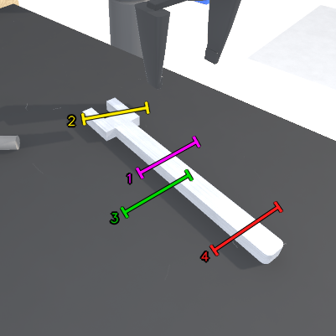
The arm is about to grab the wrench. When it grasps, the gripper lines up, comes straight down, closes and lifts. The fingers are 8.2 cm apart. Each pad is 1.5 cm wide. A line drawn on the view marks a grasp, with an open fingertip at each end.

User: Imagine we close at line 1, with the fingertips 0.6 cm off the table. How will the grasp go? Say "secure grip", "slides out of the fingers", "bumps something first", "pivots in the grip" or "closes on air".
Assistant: secure grip
